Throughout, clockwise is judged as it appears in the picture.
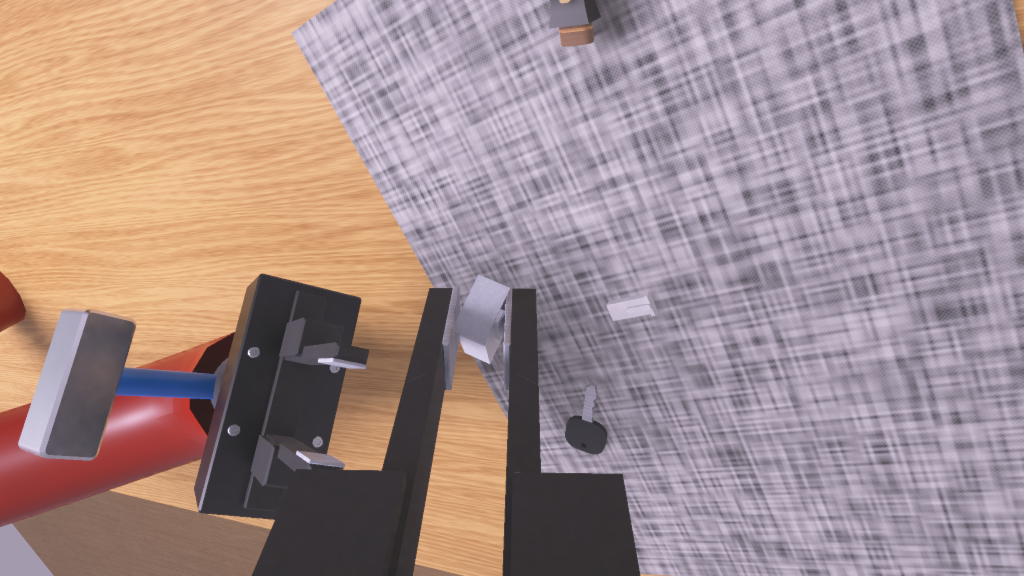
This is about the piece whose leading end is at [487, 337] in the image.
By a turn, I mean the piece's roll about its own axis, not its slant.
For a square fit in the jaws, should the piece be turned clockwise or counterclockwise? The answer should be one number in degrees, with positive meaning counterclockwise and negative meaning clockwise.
+24
